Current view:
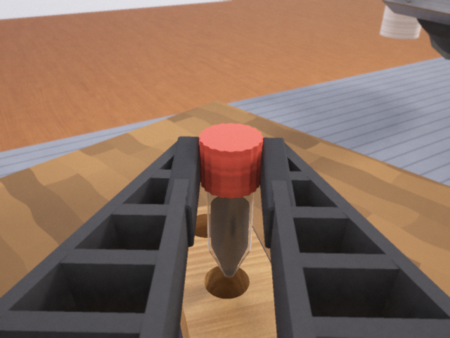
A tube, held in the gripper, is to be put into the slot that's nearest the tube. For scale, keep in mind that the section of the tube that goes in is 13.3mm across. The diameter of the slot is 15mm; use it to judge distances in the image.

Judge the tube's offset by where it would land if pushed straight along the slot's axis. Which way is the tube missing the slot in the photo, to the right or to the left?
It's missing it to the right.
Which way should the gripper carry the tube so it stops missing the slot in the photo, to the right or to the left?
It should carry it to the left.
